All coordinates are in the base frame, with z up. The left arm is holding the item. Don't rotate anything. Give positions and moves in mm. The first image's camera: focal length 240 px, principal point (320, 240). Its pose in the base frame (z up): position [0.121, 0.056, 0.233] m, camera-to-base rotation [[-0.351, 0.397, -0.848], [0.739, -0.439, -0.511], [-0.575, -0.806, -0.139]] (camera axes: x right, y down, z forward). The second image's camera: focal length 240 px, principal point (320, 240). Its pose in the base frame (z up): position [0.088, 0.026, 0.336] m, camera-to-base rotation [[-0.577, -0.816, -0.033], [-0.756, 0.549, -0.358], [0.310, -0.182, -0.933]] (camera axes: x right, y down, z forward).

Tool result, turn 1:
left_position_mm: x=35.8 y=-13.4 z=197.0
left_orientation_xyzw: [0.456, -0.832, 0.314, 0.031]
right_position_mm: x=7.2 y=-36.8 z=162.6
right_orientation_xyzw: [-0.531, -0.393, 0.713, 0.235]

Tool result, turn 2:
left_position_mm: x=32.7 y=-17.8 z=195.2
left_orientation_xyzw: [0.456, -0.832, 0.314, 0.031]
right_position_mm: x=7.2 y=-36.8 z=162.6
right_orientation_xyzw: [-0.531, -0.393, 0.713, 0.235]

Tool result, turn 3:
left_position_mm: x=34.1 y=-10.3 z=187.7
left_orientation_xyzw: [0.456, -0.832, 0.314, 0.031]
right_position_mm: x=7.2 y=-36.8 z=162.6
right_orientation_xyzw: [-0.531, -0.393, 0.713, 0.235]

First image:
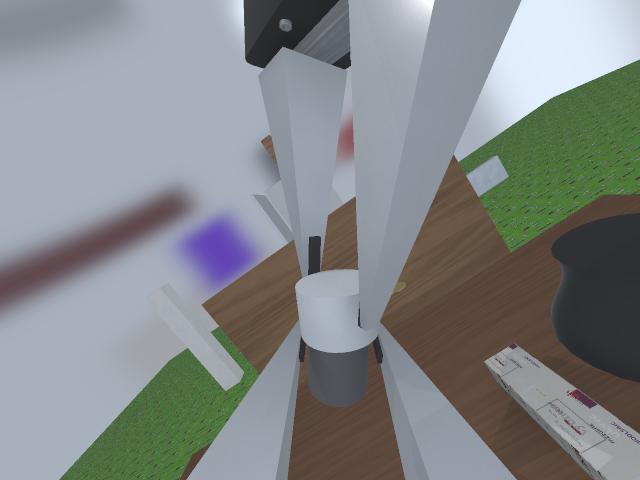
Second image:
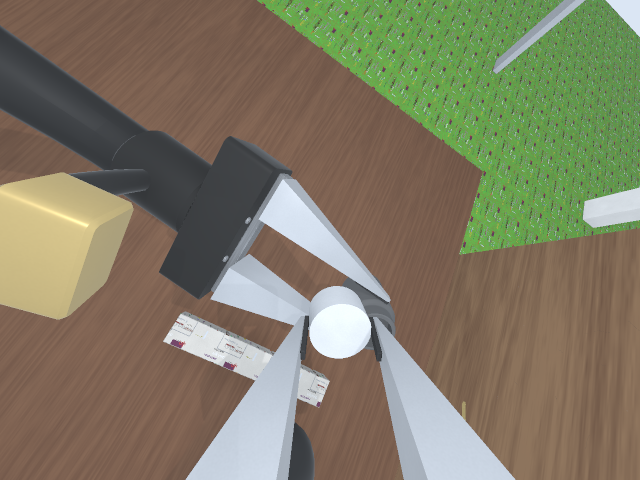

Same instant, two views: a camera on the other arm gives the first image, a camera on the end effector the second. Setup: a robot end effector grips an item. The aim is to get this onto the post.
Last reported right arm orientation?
[-0.531, -0.393, 0.713, 0.235]
